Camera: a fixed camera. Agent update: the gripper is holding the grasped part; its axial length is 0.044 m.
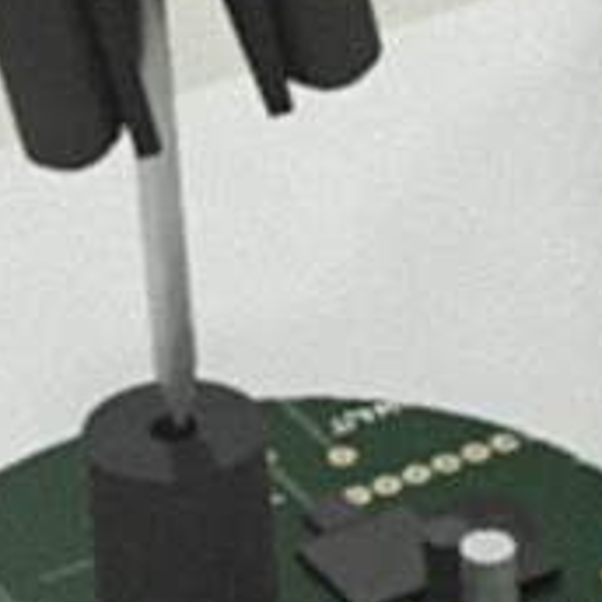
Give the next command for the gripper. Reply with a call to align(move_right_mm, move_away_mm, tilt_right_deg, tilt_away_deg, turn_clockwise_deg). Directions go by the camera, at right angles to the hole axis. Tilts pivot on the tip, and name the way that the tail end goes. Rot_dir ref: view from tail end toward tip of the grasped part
align(-0.5, 0.1, 0, 0, 0)
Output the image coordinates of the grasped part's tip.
(180, 425)
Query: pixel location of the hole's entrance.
(173, 428)
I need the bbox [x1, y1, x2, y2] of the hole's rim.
[147, 414, 198, 442]
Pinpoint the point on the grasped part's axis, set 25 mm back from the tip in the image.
(150, 84)
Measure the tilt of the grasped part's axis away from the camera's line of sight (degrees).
58°
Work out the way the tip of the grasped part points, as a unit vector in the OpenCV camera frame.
[0.08, 0.95, 0.31]
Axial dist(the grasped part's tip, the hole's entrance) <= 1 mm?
yes
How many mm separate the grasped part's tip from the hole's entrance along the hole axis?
0.1 mm
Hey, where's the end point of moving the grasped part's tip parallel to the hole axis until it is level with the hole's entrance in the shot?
(180, 427)
